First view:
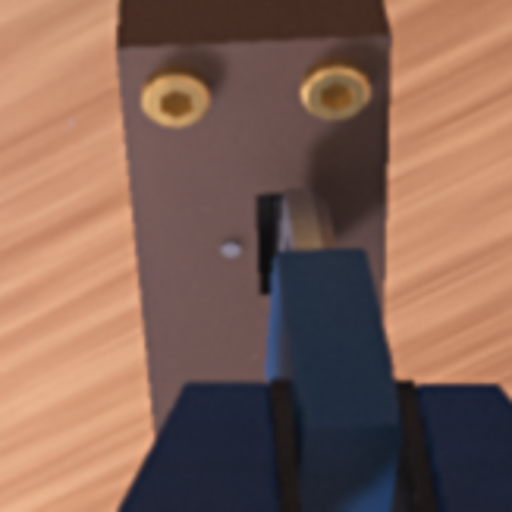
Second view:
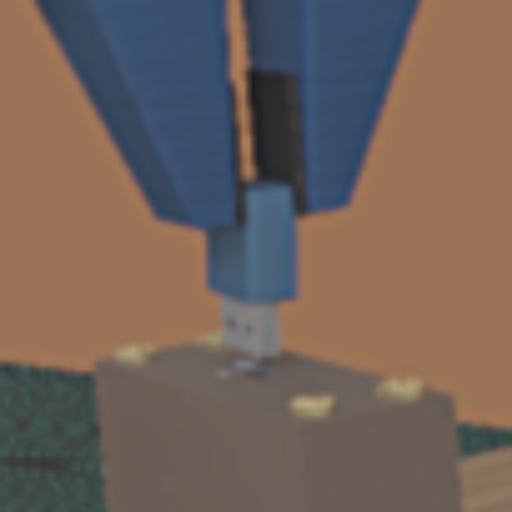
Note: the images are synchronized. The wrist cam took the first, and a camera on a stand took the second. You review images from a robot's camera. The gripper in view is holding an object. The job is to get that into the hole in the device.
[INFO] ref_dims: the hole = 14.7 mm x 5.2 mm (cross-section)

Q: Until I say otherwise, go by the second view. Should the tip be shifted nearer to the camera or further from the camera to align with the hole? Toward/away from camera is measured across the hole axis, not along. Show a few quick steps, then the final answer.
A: The second view: tip at (254, 350), hole at (254, 368)
The first view: tip at (301, 237), hole at (281, 244)
Let g be the gap along the axis, d the offset away from the second view's camera, and s the offset to the right in the second view
s ≈ 0.1 mm
In the second view it looks 2.9 mm out along the axis: 0.98 g + 0.2 d = 2.9
In the first view it looks -0.6 mm out along the axis: 0.73 g - 0.58 d + 0.36 s = -0.6
Solving: g = 2.2 mm, d = 3.8 mm
Answer: Nearer

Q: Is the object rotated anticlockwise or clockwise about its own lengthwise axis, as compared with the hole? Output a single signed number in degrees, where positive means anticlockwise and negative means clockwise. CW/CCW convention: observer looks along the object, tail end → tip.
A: -4

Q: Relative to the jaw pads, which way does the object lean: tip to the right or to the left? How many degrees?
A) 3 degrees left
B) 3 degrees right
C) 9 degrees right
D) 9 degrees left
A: A

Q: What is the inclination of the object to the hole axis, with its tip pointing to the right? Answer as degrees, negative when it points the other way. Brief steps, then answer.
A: Tip at (254, 350)
20 mm back along its center line: (250, 228)
If it were straight, that would be at (244, 229)
The difference has a component of 6.2 px to the right
At about 6.29 px/mm, that's 6.2 / 6.29 = 1.0 mm
Its tail end leans asin(1.0 / 20) = 3° that way, so its tip points to the left
Answer: -3

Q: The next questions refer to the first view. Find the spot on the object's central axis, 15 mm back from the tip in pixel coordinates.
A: (324, 363)

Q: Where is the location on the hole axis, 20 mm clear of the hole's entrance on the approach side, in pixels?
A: (297, 414)

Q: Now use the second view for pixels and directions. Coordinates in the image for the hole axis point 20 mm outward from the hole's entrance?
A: (244, 246)

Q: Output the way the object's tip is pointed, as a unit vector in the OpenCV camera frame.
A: [0.05, 0.99, 0.11]

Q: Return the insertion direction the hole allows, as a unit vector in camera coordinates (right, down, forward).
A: [0.10, 0.99, 0.12]

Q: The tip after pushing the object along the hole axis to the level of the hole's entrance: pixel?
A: (255, 363)

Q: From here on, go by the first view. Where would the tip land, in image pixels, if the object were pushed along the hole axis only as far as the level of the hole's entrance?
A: (300, 221)

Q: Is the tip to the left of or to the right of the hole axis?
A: Right

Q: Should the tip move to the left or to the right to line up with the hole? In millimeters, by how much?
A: Left, 2.1 mm

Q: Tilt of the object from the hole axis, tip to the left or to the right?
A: Left

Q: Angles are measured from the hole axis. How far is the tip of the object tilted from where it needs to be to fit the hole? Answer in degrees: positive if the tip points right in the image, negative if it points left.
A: -3°
